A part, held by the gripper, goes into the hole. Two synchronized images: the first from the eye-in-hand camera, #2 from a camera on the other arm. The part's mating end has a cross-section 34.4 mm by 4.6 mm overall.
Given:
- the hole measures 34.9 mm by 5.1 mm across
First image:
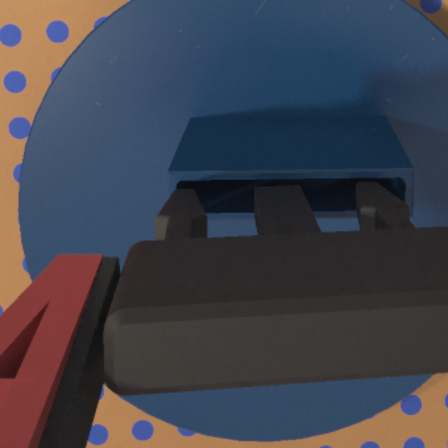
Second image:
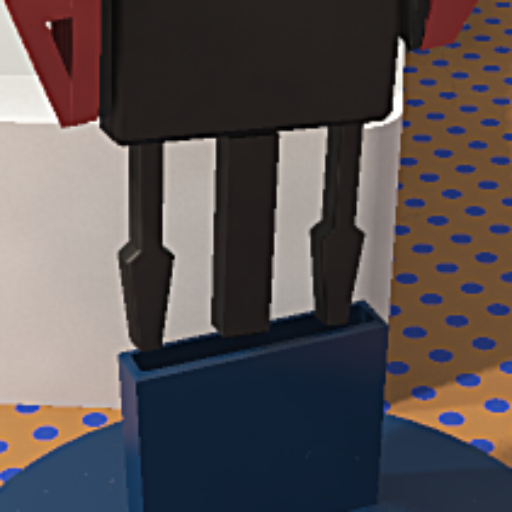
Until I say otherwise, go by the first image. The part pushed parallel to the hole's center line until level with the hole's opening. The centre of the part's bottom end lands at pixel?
(276, 196)
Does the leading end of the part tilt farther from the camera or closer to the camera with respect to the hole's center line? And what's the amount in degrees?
farther, 6°
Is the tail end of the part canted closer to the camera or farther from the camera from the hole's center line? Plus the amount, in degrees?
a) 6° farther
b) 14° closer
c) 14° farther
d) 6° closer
d
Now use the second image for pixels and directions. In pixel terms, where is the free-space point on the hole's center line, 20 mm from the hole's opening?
(254, 203)
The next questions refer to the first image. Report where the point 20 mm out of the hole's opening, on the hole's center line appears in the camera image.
(294, 251)
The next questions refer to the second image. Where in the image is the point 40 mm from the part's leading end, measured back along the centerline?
(252, 29)
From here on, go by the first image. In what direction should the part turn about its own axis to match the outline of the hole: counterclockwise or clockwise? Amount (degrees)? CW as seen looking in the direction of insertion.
0°
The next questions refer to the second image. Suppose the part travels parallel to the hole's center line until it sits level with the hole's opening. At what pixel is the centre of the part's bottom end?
(240, 341)
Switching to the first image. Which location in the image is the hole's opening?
(291, 195)
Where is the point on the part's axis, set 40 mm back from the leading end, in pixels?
(310, 305)
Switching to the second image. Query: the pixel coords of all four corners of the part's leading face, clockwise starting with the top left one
(128, 338), (335, 310), (349, 323), (138, 351)
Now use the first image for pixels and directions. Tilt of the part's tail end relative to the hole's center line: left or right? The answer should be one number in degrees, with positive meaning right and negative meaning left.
5
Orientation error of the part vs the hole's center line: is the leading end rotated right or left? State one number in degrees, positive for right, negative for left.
-5
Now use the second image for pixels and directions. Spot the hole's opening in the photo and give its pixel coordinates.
(254, 337)
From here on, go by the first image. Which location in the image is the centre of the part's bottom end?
(276, 200)
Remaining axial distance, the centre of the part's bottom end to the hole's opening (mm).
2 mm
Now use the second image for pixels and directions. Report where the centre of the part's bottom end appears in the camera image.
(240, 330)
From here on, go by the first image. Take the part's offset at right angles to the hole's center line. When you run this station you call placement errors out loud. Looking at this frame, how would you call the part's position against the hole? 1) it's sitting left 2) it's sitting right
1
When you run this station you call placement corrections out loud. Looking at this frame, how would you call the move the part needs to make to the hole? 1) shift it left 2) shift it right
2
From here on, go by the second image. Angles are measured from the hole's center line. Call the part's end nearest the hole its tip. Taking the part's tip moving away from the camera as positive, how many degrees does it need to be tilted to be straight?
7°
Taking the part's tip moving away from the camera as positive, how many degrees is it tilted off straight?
-7°
